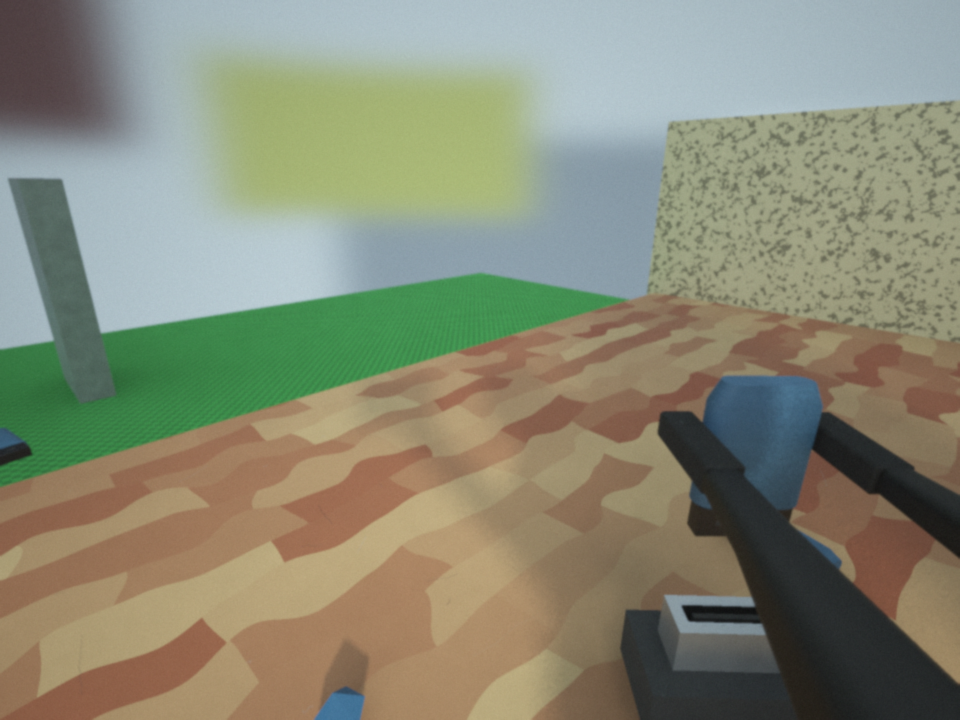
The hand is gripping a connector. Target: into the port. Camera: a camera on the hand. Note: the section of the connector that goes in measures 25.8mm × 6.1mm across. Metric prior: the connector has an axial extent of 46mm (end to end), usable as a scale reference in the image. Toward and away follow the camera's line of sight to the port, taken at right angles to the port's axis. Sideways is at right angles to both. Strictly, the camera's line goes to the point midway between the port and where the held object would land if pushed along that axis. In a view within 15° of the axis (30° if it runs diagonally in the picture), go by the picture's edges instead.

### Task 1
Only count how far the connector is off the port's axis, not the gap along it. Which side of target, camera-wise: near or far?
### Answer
Near.
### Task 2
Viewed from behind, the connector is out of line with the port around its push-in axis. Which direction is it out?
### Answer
Counterclockwise
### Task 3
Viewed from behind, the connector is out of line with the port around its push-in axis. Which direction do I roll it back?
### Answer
Clockwise
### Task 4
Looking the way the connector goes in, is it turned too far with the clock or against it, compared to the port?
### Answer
Against it
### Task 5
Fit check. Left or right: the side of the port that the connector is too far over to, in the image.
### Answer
Left
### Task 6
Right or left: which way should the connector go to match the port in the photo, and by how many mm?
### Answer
Right, 2.8 mm
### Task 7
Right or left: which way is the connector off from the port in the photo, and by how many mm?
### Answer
Left, 2.8 mm
